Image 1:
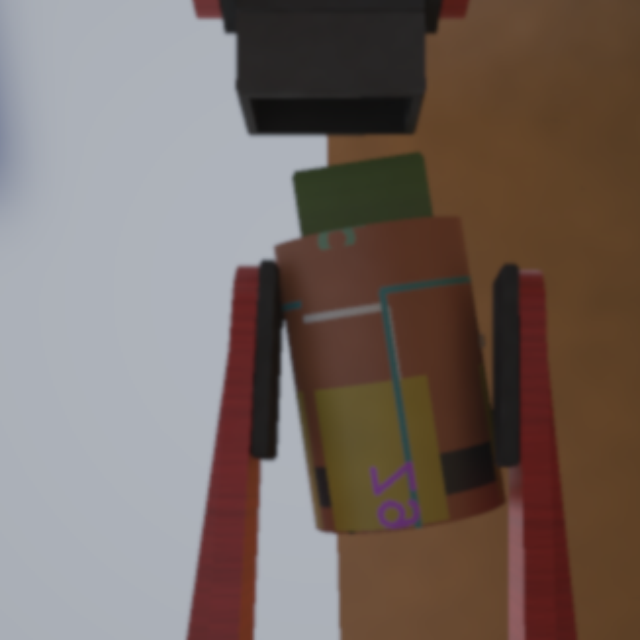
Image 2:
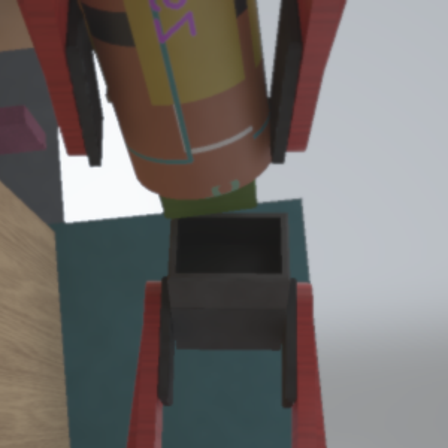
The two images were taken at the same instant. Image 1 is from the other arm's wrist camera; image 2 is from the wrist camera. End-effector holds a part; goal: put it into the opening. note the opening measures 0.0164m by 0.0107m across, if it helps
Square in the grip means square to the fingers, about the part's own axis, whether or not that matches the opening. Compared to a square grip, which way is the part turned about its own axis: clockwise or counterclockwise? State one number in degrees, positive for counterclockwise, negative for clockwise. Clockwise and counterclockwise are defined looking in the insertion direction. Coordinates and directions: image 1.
-1.7

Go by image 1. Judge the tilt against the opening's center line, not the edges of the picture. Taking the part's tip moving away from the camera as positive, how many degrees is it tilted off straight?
-7.3°

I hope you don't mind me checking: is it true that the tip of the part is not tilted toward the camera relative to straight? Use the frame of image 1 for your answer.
No

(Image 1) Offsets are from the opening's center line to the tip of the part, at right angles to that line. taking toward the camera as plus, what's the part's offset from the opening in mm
-7.0 mm

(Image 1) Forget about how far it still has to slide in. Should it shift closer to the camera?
Yes

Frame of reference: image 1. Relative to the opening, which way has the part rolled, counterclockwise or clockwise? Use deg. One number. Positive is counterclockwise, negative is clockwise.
2.1

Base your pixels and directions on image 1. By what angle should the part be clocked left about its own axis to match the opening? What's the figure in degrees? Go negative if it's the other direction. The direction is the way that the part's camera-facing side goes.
-2.1
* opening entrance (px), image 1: (331, 116)
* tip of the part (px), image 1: (356, 167)
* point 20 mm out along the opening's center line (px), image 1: (331, 303)
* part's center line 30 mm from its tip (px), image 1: (398, 433)
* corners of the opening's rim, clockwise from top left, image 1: (248, 97), (412, 97), (405, 132), (257, 133)
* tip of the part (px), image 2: (211, 194)
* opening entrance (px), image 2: (229, 244)
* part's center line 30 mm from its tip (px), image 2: (171, 17)
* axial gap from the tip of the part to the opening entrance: 3.5 mm
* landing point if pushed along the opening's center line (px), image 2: (211, 208)
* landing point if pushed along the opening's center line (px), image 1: (356, 137)

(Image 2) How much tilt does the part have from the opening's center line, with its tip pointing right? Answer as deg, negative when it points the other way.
8.4

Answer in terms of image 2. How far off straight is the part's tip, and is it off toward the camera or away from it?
7.5°, toward the camera

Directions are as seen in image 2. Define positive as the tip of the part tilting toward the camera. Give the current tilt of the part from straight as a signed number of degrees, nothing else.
7.5
